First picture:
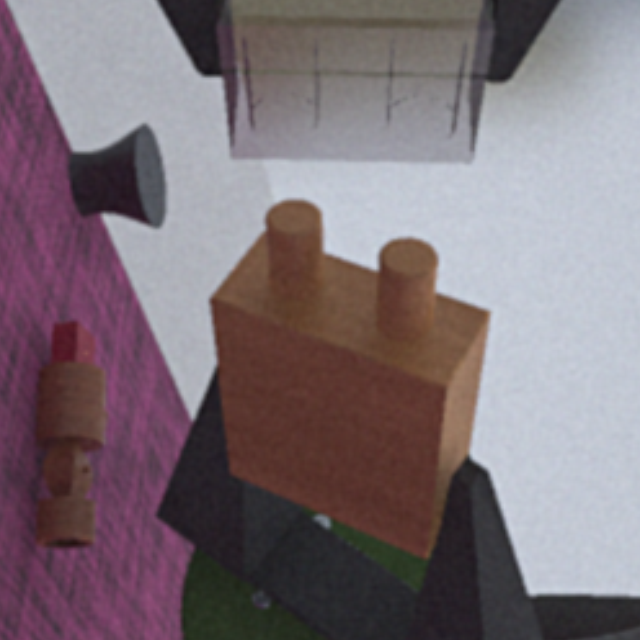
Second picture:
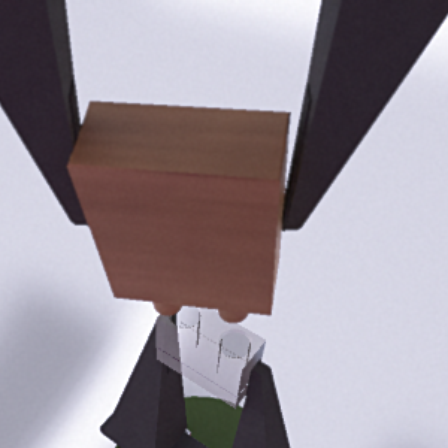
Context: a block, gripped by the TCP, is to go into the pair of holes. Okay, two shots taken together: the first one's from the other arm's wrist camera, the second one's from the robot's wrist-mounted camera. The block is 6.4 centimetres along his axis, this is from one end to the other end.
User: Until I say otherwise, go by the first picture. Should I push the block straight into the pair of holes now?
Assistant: No. Tilt the block's tail end 10° away from the viewer, pivoting on its tip. Turn it 25° clockwise, as seen from its tail end. Shift the block 6.0 mm away from the viewer. Then slide it straight in.
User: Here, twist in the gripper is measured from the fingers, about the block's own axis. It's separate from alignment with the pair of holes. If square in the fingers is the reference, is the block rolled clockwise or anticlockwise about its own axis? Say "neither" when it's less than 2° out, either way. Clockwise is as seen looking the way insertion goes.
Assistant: clockwise
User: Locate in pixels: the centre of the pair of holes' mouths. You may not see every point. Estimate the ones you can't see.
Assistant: (352, 124)
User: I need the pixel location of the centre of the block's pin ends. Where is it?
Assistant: (350, 234)
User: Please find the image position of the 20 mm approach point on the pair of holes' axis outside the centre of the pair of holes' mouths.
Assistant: (350, 215)
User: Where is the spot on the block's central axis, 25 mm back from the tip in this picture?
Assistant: (348, 347)
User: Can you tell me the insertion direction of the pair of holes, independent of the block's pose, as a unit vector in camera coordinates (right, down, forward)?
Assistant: [0.00, -0.54, -0.84]
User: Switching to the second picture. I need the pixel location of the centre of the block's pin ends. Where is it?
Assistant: (200, 307)
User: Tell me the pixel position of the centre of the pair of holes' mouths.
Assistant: (210, 328)
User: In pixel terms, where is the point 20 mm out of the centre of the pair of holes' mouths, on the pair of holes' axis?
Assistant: (213, 286)
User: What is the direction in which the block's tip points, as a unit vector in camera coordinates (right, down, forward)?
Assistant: [0.11, 0.45, 0.89]
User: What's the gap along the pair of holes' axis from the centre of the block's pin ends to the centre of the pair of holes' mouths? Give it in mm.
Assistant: 16.8 mm
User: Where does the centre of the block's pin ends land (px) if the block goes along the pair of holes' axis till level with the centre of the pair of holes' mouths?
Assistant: (198, 341)
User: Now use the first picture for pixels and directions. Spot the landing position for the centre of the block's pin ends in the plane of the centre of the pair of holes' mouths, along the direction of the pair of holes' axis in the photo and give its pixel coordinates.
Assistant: (352, 158)
